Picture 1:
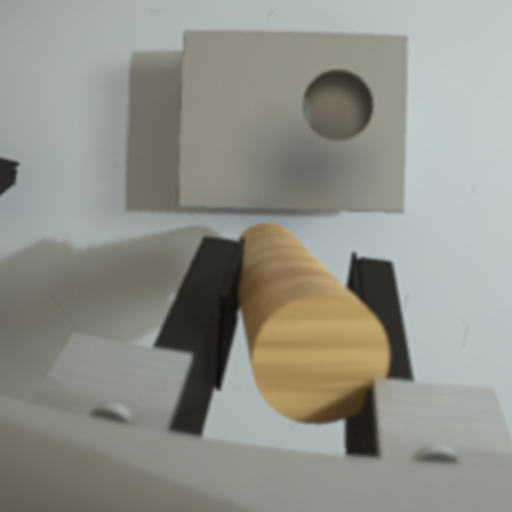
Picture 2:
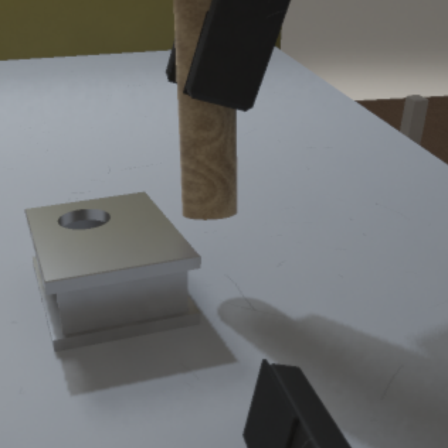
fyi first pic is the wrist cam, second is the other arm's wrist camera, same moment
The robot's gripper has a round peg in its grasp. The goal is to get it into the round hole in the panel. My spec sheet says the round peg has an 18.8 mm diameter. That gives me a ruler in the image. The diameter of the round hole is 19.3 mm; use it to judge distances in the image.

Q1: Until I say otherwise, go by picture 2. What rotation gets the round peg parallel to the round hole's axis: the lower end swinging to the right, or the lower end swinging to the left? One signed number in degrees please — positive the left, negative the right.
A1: 1

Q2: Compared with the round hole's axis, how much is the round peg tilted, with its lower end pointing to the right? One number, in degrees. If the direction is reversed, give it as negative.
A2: 1

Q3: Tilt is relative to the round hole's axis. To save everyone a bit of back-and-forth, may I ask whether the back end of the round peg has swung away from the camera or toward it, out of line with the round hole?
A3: Away

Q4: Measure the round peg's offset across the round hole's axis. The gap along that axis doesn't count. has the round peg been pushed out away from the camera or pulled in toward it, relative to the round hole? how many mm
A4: pulled in toward the camera, 6.6 mm

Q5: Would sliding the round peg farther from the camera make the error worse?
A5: No
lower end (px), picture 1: (266, 258)
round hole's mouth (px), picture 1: (338, 104)
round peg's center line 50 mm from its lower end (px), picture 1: (290, 302)
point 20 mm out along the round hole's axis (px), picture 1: (341, 96)
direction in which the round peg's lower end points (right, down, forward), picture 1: [-0.20, -0.05, 0.98]
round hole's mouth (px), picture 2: (84, 218)
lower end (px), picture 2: (209, 213)
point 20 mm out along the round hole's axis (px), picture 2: (78, 165)
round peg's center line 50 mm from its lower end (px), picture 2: (205, 58)
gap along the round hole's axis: 2.5 mm
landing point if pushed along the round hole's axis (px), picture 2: (209, 219)
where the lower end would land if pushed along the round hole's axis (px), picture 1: (267, 256)

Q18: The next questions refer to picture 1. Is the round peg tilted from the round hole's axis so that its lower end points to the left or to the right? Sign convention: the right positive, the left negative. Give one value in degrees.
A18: -9

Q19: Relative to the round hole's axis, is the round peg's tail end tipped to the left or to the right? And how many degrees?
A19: right, 9°
